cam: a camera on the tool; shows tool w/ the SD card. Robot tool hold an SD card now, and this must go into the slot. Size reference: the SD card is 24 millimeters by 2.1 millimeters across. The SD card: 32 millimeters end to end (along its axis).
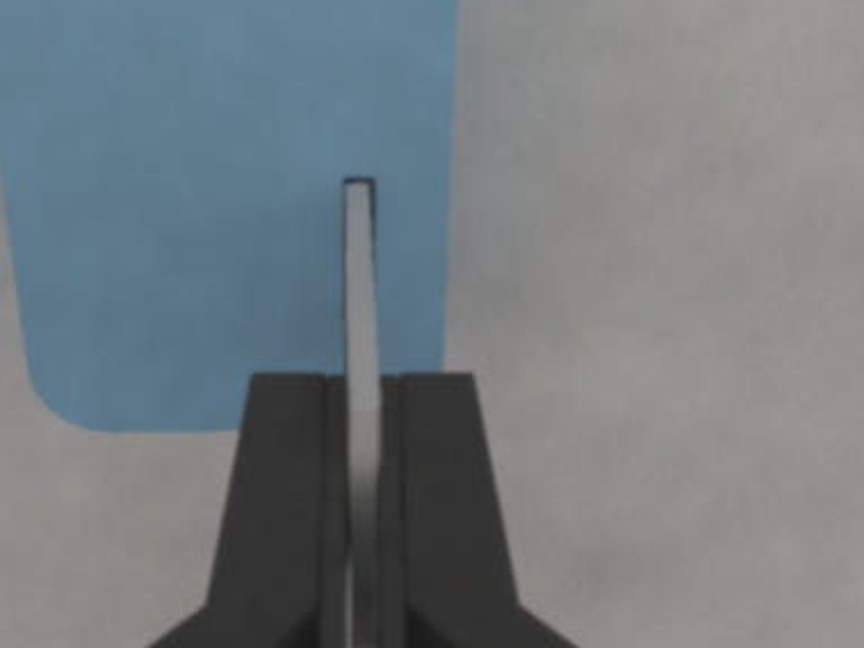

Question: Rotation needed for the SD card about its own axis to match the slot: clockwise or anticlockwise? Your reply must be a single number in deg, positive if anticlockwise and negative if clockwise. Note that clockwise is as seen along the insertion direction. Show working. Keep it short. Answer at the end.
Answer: Across its leading end, its midline runs from (346, 289) to (367, 289)
Matched to the slot, that would run from (346, 289) to (367, 289)
So it's rolled about 0°
So: 0
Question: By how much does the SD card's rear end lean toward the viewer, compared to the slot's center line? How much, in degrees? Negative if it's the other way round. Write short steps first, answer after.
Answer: If it were straight, the SD card would be seen about 34° from end-on
It's seen about 34° from end-on
Its rear end leans 34 - 34 = 0°
So: 0
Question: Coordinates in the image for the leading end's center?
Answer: (356, 289)
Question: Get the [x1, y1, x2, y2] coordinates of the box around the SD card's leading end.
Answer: [345, 183, 368, 387]
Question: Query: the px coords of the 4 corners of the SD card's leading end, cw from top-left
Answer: (345, 183), (368, 183), (366, 387), (346, 387)
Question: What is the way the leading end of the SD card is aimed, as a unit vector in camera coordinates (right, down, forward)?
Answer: [-0.02, -0.41, 0.91]
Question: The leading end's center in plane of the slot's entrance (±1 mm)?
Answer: Yes
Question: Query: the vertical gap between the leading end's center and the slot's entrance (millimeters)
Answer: 0.2 mm
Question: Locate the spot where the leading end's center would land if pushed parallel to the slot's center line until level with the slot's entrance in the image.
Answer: (356, 288)
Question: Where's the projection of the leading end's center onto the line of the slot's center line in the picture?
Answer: (359, 288)
